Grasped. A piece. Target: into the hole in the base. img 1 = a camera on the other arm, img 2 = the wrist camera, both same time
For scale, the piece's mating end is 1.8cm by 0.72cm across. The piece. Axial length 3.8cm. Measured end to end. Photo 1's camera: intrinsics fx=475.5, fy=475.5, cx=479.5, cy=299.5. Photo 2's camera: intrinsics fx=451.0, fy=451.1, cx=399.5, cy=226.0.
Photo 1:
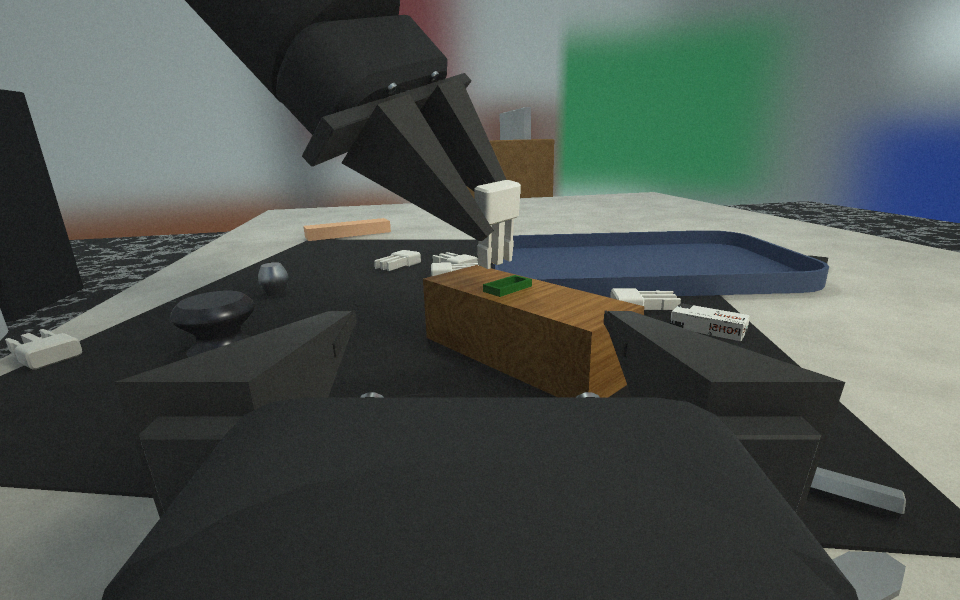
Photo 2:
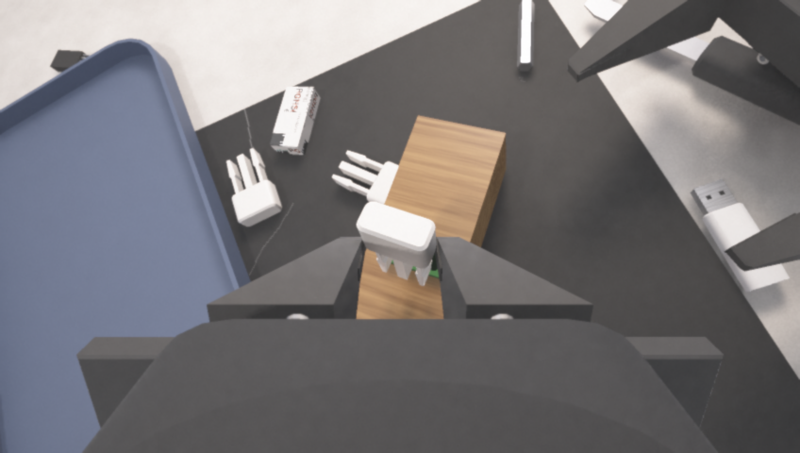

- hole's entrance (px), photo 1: (507, 281)
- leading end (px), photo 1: (495, 262)
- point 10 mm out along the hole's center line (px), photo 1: (507, 261)
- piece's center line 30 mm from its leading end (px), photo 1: (497, 202)
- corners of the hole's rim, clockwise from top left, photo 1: (487, 284), (514, 276), (527, 279), (499, 287)
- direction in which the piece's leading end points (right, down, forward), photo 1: [-0.02, 0.88, 0.47]
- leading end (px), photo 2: (406, 269)
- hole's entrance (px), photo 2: (416, 254)
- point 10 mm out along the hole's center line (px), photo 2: (411, 247)
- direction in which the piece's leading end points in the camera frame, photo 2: [0.10, 0.43, 0.90]
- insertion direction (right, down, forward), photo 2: [0.22, 0.32, 0.92]
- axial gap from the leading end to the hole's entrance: 8.2 mm
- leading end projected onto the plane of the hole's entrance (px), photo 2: (410, 274)
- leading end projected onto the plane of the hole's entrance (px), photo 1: (495, 278)
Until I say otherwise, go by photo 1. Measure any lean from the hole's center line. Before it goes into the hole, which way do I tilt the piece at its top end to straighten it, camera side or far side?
Far side
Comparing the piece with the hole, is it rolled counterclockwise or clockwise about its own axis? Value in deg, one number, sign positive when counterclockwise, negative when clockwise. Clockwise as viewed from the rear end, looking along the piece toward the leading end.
-1
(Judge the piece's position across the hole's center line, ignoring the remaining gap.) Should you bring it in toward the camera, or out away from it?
In toward the camera
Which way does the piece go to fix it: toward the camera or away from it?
Toward the camera, 5.3 mm.
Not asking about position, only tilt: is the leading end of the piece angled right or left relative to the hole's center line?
left
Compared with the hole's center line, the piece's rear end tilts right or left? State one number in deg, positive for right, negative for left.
3
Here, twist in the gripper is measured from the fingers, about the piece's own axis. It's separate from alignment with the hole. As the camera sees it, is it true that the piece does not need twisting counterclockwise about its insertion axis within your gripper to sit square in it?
No
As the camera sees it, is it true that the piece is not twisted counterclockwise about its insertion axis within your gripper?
Yes
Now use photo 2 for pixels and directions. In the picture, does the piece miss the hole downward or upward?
It misses downward in the picture.
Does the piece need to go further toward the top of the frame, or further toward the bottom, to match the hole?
Further toward the top
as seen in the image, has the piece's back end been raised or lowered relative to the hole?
it's been raised.
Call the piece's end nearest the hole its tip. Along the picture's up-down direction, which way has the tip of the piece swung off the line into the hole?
Downward
